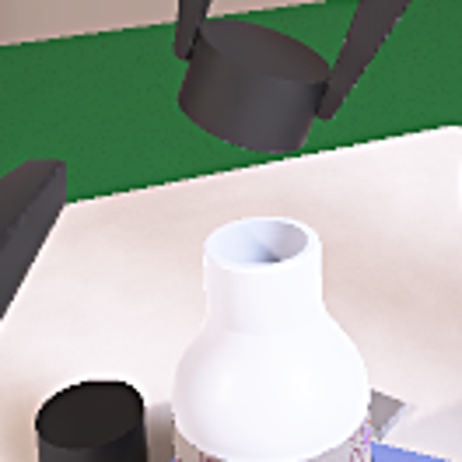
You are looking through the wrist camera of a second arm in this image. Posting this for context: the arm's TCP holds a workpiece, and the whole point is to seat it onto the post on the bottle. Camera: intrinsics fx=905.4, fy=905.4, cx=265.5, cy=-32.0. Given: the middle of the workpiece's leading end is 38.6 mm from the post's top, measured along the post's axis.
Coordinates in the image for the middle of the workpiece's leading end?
(241, 117)
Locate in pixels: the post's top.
(260, 241)
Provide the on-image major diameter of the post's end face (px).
112
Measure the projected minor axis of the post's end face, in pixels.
52
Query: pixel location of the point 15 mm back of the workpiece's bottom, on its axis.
(259, 69)
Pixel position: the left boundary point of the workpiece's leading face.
(177, 97)
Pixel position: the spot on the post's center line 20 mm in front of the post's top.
(257, 176)
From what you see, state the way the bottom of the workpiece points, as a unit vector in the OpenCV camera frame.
[-0.33, 0.91, 0.24]
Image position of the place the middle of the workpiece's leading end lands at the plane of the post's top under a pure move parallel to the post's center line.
(249, 244)
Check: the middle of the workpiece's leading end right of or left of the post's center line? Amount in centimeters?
0.33 cm left
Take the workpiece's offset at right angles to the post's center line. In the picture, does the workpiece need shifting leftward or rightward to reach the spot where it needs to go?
It needs shifting rightward.
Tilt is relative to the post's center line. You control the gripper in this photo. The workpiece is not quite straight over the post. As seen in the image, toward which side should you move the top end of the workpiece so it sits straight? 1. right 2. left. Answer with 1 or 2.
2
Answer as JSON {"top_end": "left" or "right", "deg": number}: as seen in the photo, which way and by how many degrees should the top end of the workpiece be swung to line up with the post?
{"top_end": "left", "deg": 22}
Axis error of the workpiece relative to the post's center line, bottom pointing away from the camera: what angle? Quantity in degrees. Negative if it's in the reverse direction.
6
